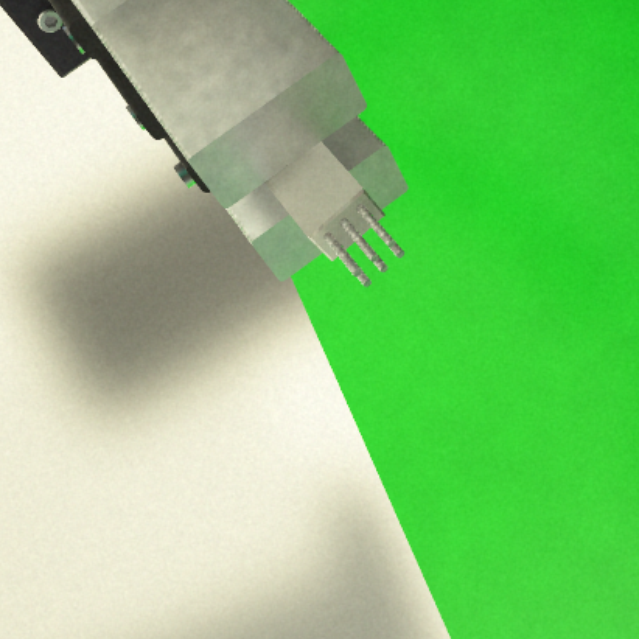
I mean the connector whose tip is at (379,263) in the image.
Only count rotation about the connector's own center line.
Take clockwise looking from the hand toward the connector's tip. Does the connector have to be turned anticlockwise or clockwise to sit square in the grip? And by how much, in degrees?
7° anticlockwise
